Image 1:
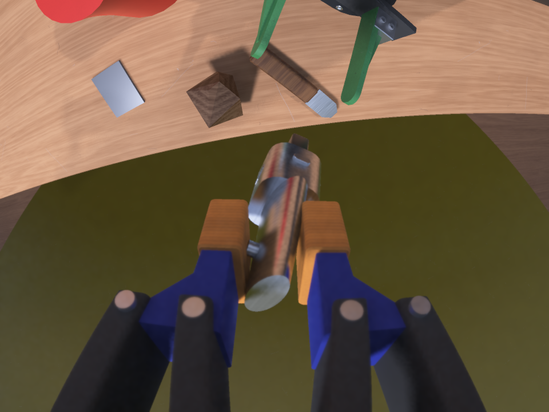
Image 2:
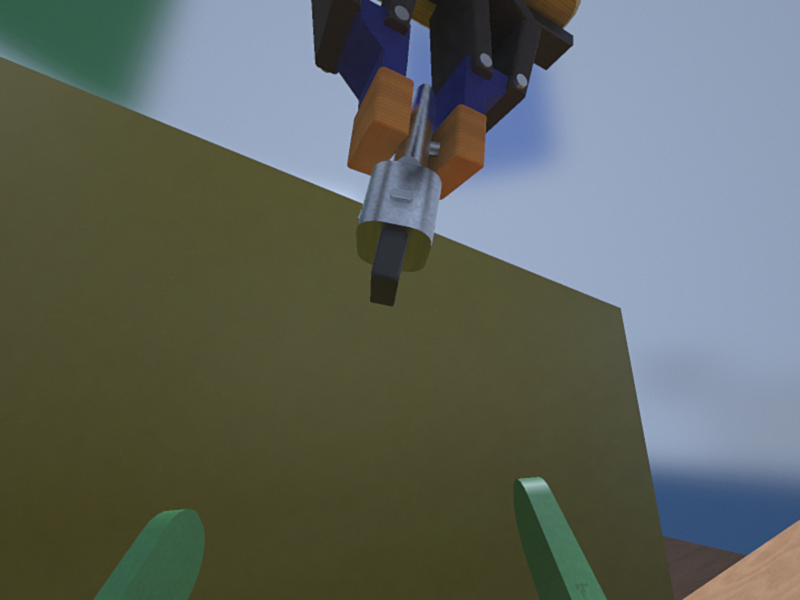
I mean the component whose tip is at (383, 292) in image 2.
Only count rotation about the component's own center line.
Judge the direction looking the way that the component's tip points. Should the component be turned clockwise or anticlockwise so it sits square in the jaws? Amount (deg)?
21 degrees anticlockwise
